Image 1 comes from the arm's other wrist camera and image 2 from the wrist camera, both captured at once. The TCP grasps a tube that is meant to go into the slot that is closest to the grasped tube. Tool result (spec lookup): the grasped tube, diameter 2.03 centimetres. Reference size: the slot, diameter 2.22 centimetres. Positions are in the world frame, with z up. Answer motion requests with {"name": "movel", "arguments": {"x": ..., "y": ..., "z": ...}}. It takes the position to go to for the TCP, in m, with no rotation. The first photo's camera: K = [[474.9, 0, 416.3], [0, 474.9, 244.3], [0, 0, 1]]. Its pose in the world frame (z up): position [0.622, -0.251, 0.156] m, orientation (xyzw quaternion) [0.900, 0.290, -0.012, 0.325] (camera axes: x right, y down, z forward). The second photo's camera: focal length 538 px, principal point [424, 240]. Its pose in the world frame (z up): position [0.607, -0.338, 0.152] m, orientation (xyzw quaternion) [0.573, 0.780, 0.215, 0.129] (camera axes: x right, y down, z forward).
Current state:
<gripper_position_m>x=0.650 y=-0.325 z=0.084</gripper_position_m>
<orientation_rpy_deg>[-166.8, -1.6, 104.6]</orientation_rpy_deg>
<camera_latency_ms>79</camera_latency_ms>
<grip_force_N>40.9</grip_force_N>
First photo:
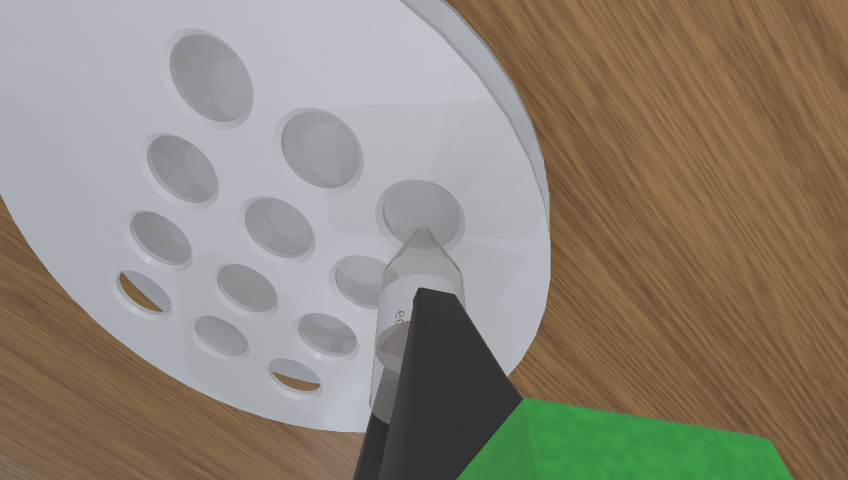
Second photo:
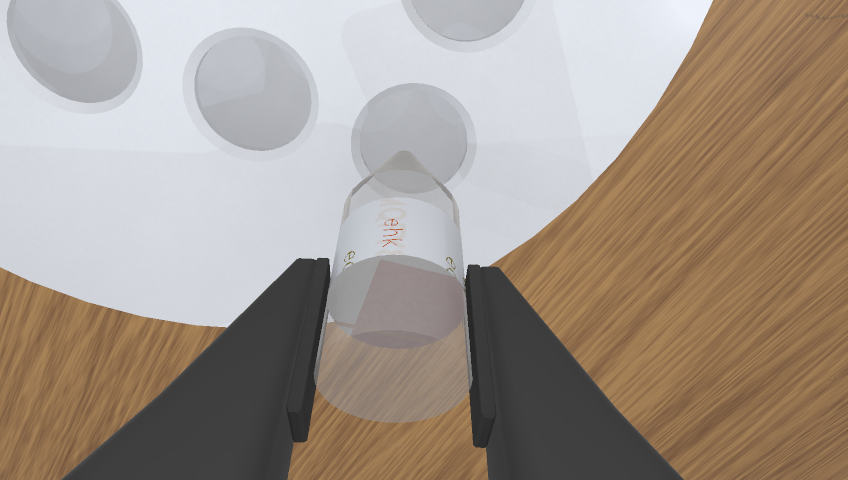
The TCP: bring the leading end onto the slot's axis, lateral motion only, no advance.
{"name": "movel", "arguments": {"x": 0.647, "y": -0.324, "z": 0.084}}
